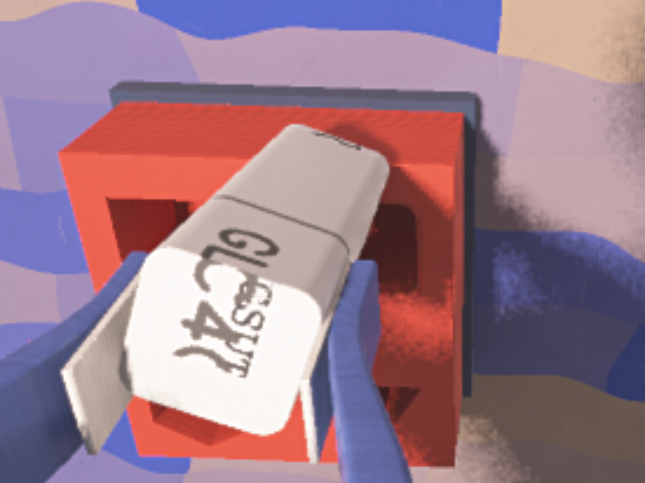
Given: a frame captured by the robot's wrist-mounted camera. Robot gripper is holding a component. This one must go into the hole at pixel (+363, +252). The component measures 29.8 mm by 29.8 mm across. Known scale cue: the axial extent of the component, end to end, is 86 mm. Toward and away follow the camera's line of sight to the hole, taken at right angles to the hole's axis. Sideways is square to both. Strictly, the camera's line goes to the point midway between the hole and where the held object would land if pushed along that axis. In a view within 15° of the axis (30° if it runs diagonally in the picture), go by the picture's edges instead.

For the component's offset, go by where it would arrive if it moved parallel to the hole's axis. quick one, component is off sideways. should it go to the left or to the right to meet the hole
to the right
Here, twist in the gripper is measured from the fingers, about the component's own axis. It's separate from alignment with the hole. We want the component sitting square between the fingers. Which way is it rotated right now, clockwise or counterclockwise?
Right now it's rotated clockwise, by 19°.
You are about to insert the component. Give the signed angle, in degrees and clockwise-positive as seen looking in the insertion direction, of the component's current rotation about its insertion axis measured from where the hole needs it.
+19°
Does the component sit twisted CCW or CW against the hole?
It sits twisted 19° CW.
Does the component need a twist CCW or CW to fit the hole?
It needs a 19° twist CCW.
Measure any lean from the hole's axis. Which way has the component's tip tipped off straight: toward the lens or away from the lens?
Away from the lens, by 8°.
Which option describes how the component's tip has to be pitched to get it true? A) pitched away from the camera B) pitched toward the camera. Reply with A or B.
B
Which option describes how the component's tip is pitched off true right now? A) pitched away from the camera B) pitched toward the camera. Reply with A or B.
A
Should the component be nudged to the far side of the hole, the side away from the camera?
Yes
